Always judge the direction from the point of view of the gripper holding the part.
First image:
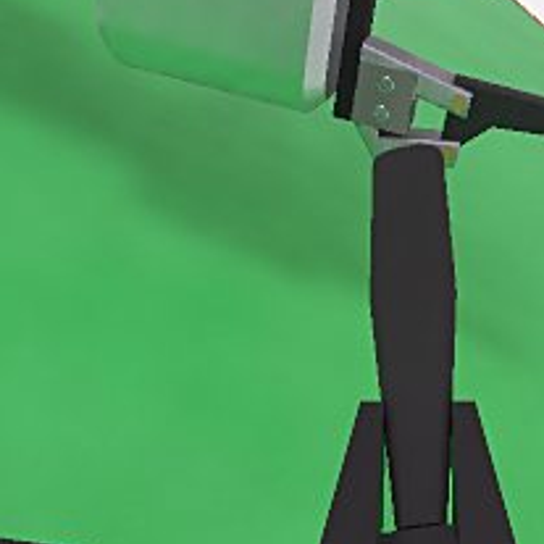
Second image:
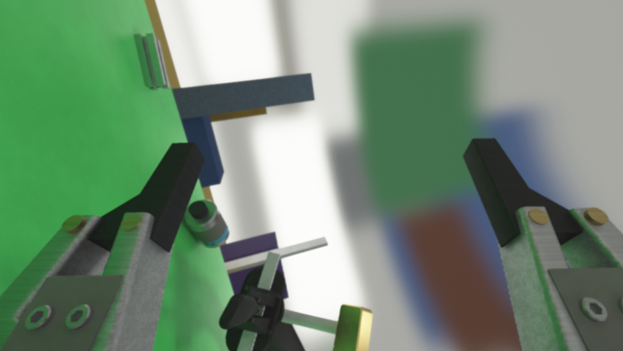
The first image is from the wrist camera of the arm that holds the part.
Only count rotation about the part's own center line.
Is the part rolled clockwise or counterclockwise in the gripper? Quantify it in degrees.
10° counterclockwise
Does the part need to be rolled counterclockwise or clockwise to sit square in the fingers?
clockwise
